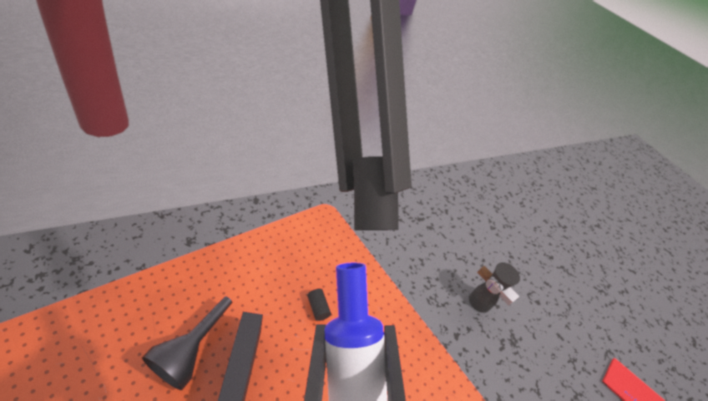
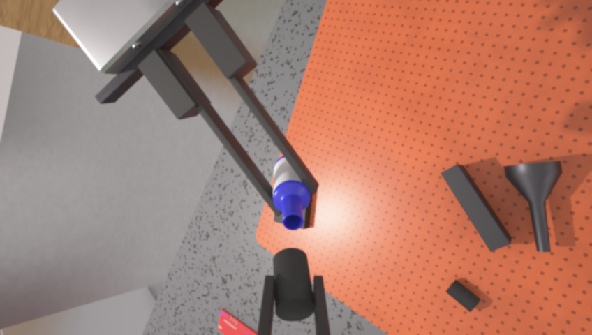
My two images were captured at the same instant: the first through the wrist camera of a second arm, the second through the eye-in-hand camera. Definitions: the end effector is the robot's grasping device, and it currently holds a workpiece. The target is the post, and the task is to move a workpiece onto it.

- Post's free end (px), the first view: (350, 265)
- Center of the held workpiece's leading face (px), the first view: (376, 230)
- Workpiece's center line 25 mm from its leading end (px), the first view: (375, 167)
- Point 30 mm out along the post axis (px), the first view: (346, 183)
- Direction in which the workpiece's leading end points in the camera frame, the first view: [0.00, 1.00, -0.09]
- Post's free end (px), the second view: (293, 222)
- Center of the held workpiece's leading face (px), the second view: (290, 259)
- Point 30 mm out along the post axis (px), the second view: (295, 263)
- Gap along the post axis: 0.0110 m
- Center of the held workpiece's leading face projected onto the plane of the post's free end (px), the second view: (289, 244)
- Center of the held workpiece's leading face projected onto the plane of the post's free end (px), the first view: (377, 258)
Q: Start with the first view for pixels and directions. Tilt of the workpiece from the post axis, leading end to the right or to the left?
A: Left
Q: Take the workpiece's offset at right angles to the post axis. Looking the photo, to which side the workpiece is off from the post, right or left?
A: Right
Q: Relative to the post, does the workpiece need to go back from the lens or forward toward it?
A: Forward toward the lens, 10.6 mm.
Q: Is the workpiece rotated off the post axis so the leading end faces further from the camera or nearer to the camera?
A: Nearer
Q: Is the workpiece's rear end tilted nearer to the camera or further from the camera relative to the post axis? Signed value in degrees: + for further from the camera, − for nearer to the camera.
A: 8
